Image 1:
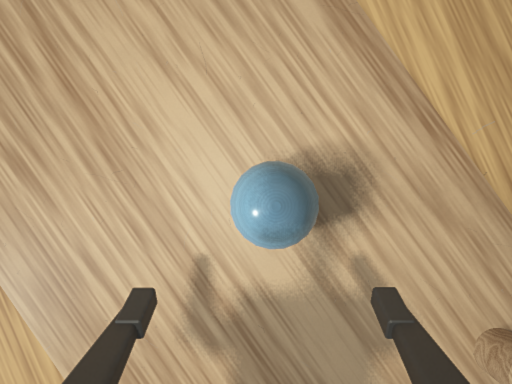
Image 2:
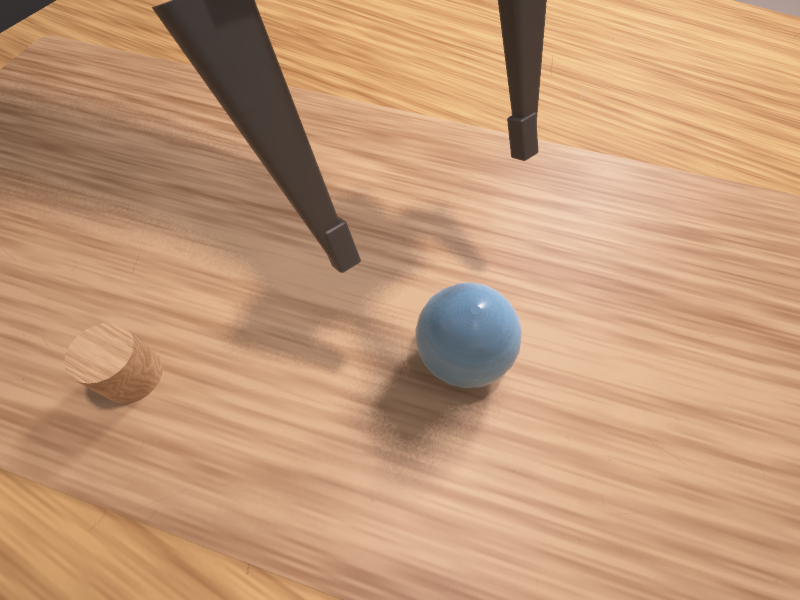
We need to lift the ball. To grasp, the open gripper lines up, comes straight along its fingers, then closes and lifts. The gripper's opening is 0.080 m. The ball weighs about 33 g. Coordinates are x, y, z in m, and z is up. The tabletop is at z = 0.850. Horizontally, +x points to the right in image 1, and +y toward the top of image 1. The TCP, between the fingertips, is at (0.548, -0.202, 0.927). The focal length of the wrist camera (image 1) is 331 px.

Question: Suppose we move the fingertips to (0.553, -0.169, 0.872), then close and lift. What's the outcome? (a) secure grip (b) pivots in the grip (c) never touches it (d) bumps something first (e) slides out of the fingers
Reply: a
